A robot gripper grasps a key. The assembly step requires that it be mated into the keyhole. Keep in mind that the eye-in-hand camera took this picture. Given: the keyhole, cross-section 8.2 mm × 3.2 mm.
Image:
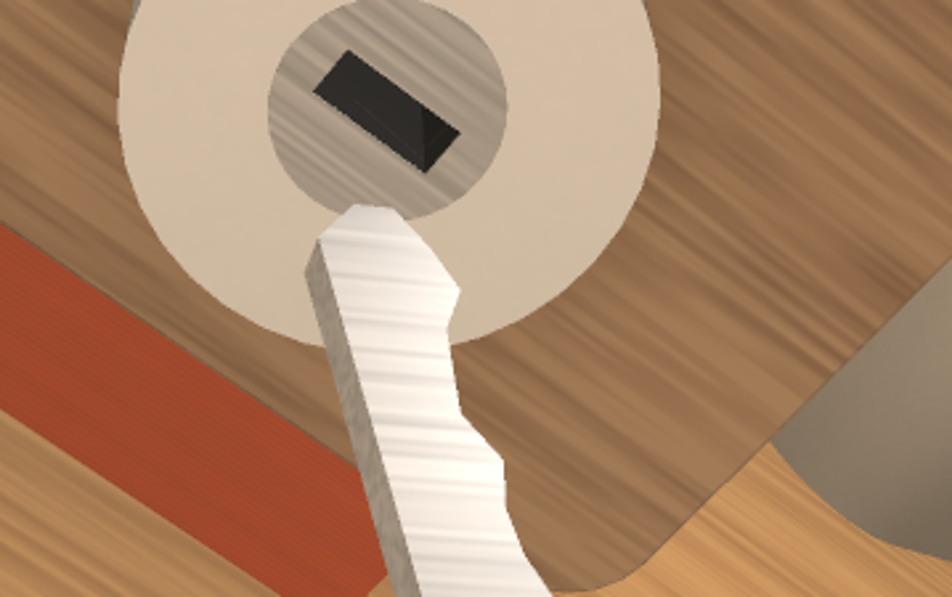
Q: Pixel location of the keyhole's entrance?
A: (386, 112)
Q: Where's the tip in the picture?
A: (366, 224)
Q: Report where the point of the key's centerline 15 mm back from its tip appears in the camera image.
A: (427, 422)
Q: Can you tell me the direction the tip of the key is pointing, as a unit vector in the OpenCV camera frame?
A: [-0.15, -0.75, 0.65]
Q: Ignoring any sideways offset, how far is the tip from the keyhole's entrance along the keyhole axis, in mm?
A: 11 mm
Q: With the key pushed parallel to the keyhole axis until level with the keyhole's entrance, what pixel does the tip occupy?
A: (365, 141)
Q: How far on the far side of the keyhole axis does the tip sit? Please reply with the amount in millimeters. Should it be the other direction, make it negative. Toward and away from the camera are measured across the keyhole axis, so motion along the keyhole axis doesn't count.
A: 2
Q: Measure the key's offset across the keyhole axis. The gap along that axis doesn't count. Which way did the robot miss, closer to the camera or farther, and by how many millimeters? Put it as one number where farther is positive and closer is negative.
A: +2 mm
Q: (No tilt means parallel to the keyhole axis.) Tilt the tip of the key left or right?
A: Right
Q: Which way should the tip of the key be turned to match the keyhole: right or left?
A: Right
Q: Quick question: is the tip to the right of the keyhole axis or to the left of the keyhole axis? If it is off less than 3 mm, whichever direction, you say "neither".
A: neither
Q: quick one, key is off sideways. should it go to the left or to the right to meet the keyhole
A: to the right
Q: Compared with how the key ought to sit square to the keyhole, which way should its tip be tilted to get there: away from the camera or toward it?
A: Away from the camera
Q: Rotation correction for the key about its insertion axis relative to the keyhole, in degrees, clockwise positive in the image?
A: +22
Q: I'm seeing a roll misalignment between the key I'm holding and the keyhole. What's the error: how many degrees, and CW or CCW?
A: 22° CCW
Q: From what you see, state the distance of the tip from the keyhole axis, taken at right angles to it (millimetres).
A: 2
